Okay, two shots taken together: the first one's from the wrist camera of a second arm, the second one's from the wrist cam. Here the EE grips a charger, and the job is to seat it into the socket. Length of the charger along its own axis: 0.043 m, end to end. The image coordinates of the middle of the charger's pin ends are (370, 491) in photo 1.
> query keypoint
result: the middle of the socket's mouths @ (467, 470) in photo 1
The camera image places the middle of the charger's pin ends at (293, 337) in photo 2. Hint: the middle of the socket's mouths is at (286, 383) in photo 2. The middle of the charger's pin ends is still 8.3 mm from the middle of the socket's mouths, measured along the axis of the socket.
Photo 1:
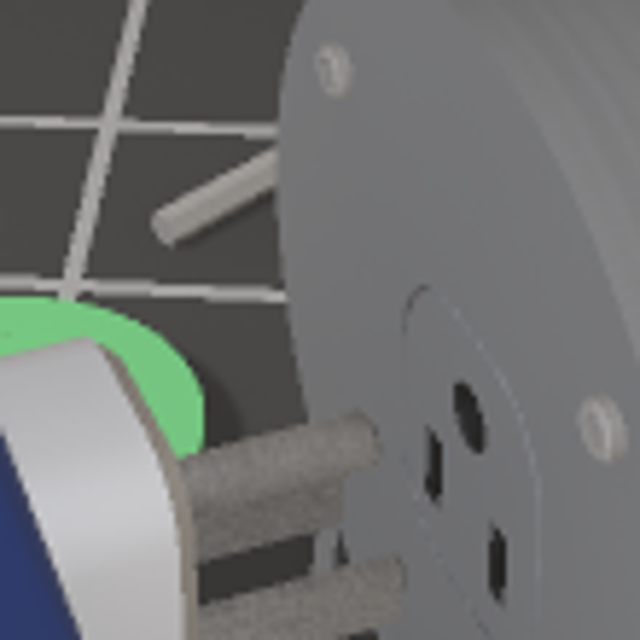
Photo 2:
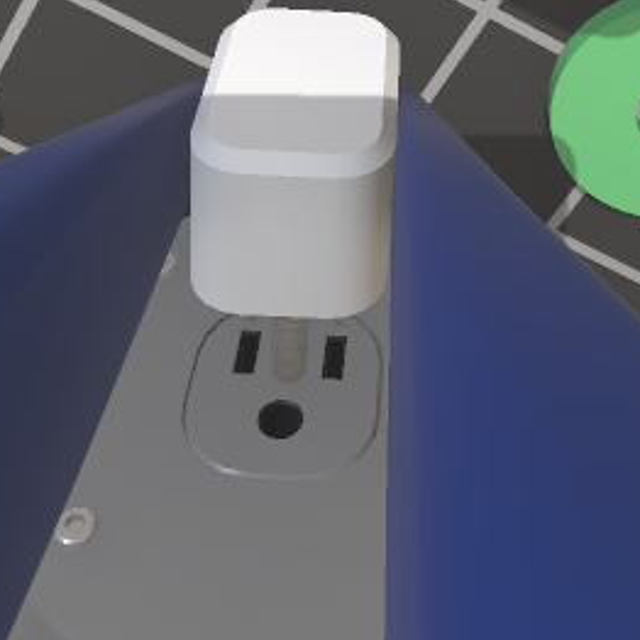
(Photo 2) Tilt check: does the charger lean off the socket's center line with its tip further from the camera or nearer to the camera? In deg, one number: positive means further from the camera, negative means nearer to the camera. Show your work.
If it were straight, the charger would be seen about 44° from end-on
It's seen about 44° from end-on
Its tail end leans 44 - 44 = 0°
Final answer: 0
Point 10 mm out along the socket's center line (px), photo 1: (355, 500)
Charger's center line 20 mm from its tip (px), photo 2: (297, 220)
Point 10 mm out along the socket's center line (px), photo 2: (288, 328)
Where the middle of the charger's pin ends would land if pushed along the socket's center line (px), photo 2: (292, 382)
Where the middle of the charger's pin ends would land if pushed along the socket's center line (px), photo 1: (462, 466)
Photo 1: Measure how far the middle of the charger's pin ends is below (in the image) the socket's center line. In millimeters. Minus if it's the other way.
-0.4
